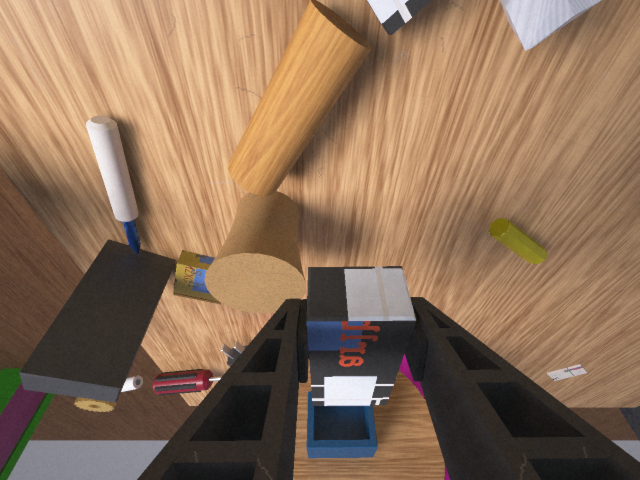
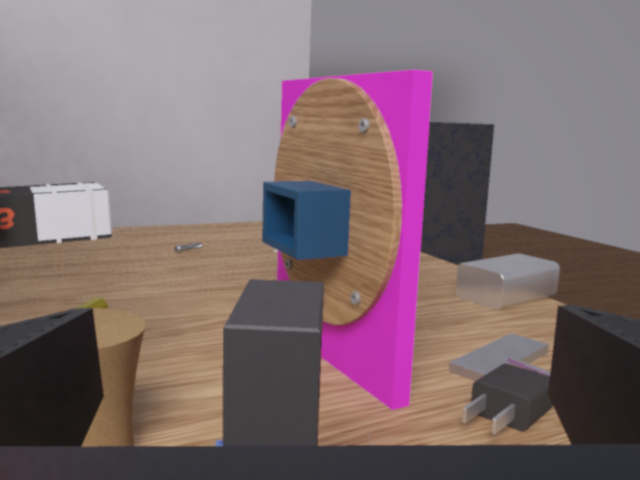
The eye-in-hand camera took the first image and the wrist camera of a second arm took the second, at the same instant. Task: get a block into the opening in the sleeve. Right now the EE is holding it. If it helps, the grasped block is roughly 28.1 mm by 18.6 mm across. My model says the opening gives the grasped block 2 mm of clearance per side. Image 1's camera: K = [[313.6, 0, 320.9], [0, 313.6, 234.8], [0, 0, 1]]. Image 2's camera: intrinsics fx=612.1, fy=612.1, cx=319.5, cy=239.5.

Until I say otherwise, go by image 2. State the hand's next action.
Tilt the block's rear end 2 deg up in the image, pivoting on its tip. Shift the block 0.0076 m down in the image and 0.0015 m farther from the camera. Then slide it straight in.
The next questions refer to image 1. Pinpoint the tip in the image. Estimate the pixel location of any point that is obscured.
(347, 381)
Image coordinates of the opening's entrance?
(340, 417)
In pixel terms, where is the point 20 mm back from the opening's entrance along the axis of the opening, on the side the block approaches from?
(341, 406)
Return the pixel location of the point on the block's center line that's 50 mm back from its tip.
(355, 309)
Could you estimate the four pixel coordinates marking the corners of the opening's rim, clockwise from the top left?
(313, 397), (365, 397), (370, 439), (313, 440)
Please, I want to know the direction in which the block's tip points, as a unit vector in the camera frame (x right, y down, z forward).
[0.01, 0.74, 0.67]
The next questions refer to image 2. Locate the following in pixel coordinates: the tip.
(104, 208)
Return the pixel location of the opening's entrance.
(279, 218)
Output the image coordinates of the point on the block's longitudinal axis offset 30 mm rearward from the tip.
(22, 214)
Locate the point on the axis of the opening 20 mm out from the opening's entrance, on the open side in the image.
(238, 220)
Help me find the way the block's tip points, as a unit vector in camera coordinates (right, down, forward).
[0.88, -0.10, 0.46]
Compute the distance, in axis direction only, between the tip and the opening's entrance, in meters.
0.0776 m
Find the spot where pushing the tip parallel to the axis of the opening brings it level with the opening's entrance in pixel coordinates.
(279, 202)
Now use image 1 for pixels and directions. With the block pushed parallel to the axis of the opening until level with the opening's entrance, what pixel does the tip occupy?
(341, 432)
